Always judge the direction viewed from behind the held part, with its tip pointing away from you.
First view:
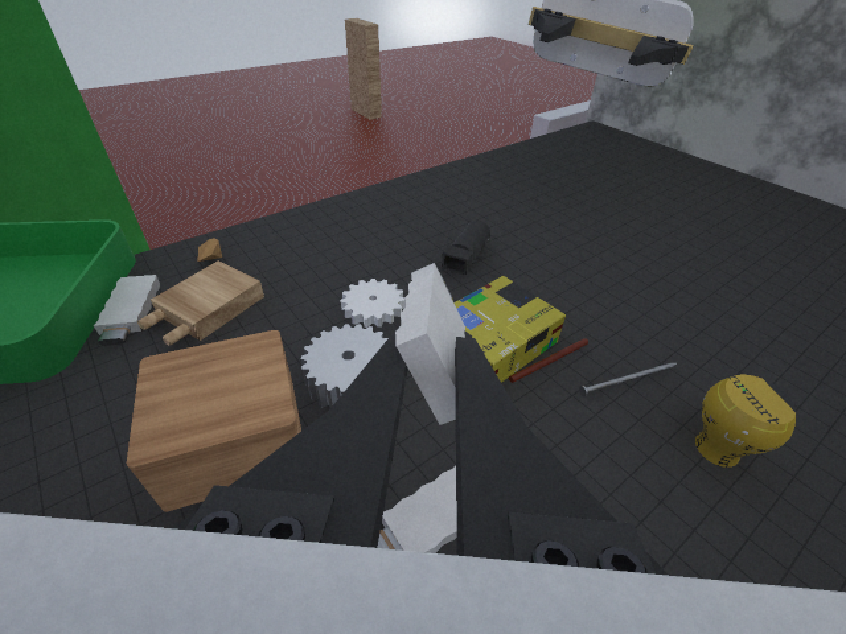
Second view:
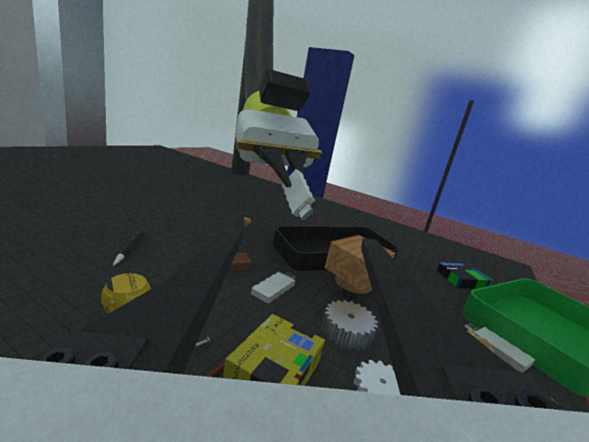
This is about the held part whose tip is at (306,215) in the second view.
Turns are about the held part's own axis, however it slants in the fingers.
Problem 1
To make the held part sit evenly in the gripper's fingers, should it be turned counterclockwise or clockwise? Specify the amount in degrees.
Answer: clockwise, 29 degrees
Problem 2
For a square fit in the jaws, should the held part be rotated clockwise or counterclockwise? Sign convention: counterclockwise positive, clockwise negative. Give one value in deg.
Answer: -29
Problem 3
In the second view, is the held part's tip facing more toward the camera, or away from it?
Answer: toward
